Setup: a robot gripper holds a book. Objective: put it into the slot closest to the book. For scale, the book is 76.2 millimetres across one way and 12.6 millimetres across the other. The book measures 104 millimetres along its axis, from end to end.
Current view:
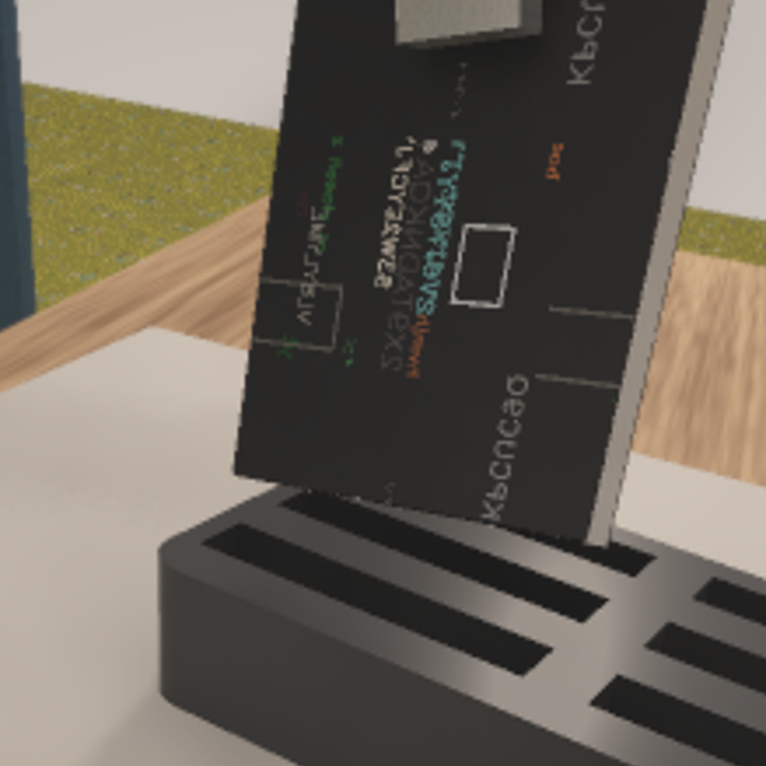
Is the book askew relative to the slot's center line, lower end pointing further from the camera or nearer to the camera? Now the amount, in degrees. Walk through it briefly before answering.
If it were straight, the book would be seen about 66° from end-on
It's seen about 90° from end-on
Its upper end leans 90 - 66 = 24° further from the camera, so its lower end points nearer to the camera
So: nearer, 24 degrees

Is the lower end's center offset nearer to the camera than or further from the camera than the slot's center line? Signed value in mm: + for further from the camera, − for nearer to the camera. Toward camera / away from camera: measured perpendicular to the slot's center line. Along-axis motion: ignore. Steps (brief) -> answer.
Lower end at [410, 509], slot at [371, 594]
Gap along the axis ≈ 21.3 mm
Pushed straight in, it lands at [396, 608]
Its miss has a component of 10.5 px nearer to the camera
Scale that way ≈ 2.34 px/mm
Offset = 10.5 / 2.34 = 4.5 mm
So: -4.5

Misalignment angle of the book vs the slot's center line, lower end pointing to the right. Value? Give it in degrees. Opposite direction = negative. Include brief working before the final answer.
Lower end at [410, 509]
50 mm back along its center line: [462, 224]
If it were straight, that would be at [451, 222]
The difference has a component of 13.2 px to the right
At about 5.82 px/mm, that's 13.2 / 5.82 = 2.3 mm
Its upper end leans asin(2.3 / 50) = 3° that way, so its lower end points to the left
So: -3

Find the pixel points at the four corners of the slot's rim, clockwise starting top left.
[199, 543], [240, 522], [555, 648], [523, 677]

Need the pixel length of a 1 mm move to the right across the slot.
4.9

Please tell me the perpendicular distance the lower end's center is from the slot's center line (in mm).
7.2 mm
